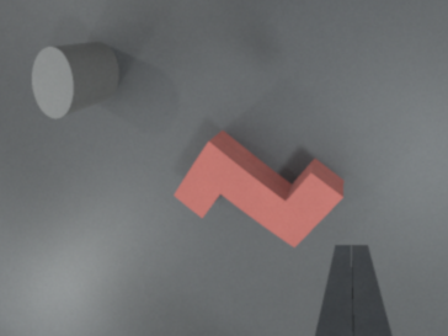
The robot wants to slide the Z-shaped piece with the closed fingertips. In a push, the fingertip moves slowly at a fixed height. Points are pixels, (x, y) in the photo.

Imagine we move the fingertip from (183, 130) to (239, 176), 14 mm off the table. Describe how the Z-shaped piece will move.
It slides along with almost no turn.
